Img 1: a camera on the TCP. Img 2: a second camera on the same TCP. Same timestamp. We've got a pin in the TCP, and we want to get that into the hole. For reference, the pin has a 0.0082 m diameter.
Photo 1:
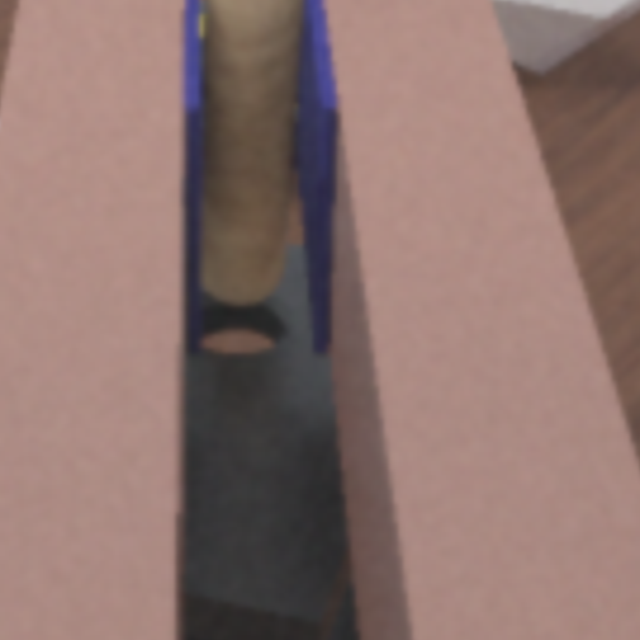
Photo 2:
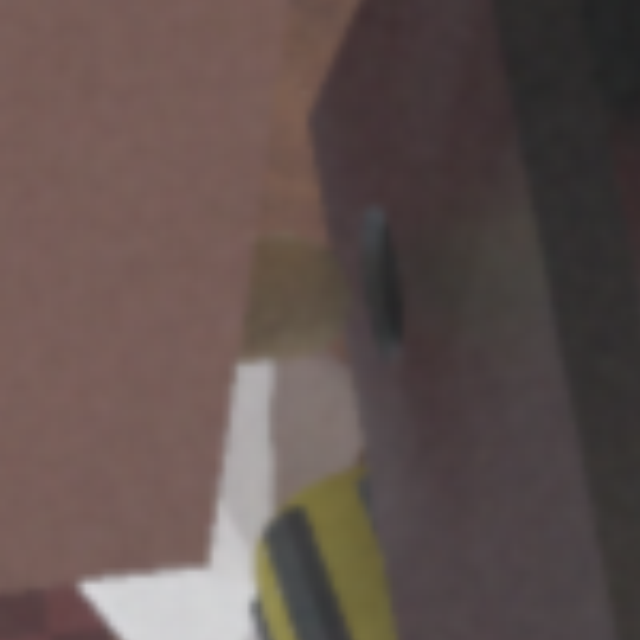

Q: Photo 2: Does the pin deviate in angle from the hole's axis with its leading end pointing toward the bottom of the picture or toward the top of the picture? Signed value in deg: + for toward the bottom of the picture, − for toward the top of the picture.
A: 3

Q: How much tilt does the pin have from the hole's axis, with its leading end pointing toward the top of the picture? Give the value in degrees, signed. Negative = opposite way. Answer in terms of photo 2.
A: -3

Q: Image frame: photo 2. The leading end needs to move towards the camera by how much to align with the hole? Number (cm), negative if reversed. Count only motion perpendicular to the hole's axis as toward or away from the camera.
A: 0.06
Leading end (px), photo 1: (238, 295)
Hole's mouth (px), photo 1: (237, 318)
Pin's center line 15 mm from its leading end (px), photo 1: (246, 157)
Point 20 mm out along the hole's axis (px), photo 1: (237, 131)
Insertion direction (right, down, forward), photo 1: [0.02, 0.87, 0.49]
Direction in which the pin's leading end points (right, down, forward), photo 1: [-0.03, 0.86, 0.51]
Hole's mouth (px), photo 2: (381, 285)
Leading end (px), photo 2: (348, 293)
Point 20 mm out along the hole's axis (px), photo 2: (75, 319)
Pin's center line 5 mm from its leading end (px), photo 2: (272, 298)
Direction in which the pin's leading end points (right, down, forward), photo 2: [1.00, -0.07, 0.07]
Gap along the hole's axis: 0.21 cm
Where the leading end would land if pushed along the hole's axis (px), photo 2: (379, 290)
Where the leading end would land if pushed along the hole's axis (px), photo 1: (238, 314)

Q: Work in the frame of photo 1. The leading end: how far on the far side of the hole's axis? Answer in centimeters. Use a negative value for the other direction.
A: 0.07

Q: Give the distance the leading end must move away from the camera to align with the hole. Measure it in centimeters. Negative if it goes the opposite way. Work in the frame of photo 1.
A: -0.07
